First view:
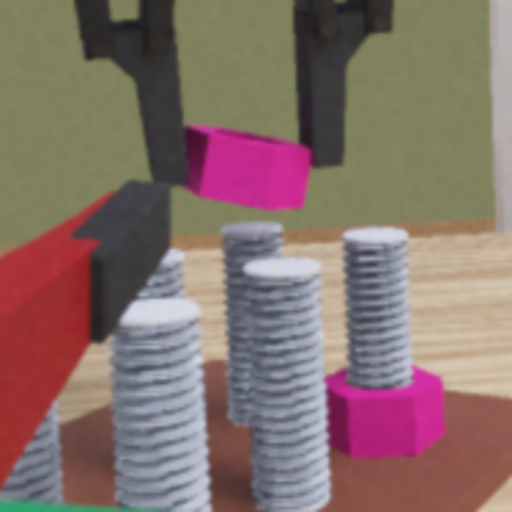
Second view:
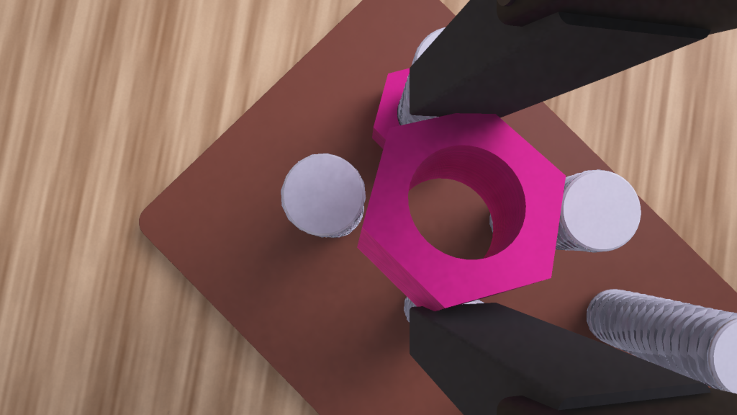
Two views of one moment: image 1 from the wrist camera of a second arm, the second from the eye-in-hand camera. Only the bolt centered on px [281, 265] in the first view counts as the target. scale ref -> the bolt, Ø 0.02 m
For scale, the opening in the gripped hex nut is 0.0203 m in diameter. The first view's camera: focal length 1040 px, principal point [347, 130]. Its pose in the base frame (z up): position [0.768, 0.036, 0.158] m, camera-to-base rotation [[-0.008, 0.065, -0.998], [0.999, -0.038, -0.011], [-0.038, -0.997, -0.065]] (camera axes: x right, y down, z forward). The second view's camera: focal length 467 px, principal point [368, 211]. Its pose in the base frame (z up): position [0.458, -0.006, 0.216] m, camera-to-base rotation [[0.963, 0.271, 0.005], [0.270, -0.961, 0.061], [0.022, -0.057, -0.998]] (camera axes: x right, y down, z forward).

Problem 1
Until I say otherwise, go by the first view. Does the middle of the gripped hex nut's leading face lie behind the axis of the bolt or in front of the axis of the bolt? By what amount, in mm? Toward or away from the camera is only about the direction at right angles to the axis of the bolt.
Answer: Behind, 38.1 mm

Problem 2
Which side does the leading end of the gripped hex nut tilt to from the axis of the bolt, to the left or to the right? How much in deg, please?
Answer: Left, 13°

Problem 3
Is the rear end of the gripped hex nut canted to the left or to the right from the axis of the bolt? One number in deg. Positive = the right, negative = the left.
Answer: 13

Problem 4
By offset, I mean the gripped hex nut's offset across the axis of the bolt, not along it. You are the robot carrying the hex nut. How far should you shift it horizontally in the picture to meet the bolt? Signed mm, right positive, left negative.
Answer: +10.5 mm

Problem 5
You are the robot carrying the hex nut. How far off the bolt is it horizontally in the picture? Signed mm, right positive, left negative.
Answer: -10.5 mm
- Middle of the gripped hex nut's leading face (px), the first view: [238, 196]
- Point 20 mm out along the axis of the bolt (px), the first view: [278, 184]
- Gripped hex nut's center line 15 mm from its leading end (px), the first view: [248, 144]
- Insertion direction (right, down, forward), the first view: [0.04, 1.00, 0.06]
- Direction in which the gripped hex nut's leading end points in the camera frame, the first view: [-0.19, 0.98, 0.06]
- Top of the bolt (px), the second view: [601, 210]
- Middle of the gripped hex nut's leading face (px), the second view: [444, 225]
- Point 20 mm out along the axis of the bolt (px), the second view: [656, 204]
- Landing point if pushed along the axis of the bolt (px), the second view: [434, 226]
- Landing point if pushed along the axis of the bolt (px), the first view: [240, 241]
